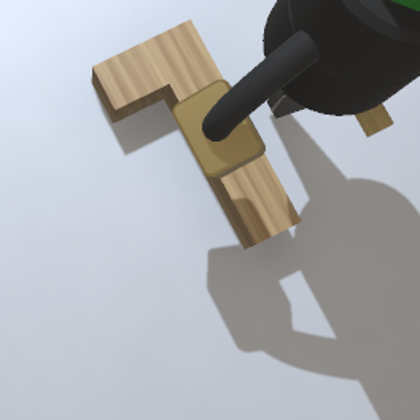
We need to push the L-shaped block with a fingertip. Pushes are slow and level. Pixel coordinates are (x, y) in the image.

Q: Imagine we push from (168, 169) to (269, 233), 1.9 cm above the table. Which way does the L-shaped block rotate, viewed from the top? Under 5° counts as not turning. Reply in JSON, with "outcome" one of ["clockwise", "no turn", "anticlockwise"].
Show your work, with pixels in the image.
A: In the image, it goes mostly right.
The center of mass is at (199, 124).
The push's line passes below the center of mass.
Pushing right, below the center of mass, turns it counterclockwise.
Answer: {"outcome": "anticlockwise"}
